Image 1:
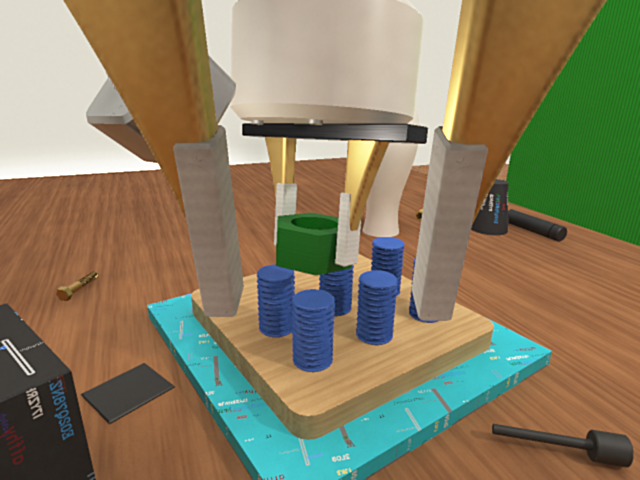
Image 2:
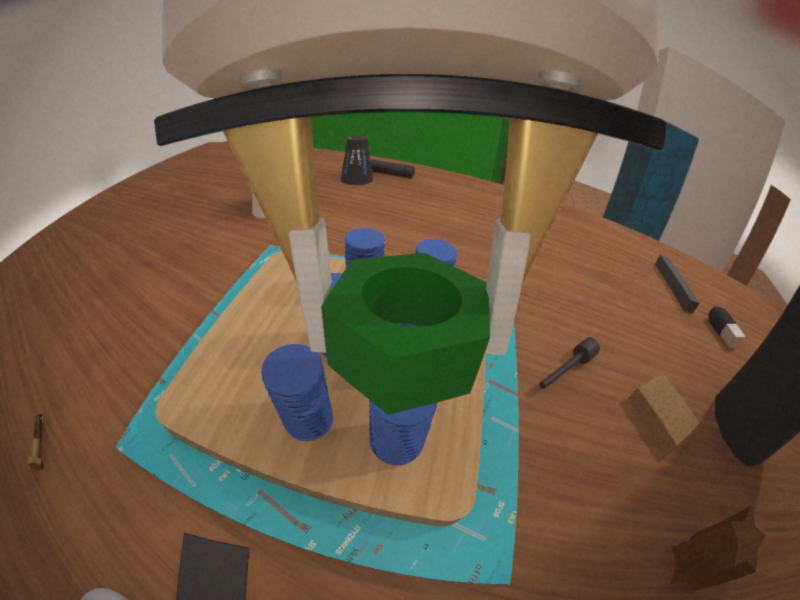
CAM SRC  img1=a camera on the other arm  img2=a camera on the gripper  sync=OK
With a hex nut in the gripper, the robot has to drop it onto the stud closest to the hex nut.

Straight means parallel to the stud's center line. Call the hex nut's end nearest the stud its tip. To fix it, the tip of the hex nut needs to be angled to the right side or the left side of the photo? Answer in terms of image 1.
It needs to be angled to the right side.
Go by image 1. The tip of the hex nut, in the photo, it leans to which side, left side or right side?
left
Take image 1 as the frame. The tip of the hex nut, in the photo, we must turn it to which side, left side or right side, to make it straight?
right
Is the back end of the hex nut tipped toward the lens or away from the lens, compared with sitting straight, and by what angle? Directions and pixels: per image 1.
Away from the lens, 3°
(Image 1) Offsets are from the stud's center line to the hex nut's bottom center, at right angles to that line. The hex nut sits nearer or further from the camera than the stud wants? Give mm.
Further, 1 mm.
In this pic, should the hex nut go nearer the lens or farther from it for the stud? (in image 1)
Nearer
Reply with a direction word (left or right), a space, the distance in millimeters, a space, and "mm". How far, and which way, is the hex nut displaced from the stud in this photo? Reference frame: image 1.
left 1 mm
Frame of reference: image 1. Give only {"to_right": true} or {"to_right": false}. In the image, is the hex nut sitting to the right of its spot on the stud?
{"to_right": false}
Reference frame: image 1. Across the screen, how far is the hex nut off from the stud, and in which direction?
1 mm to the left
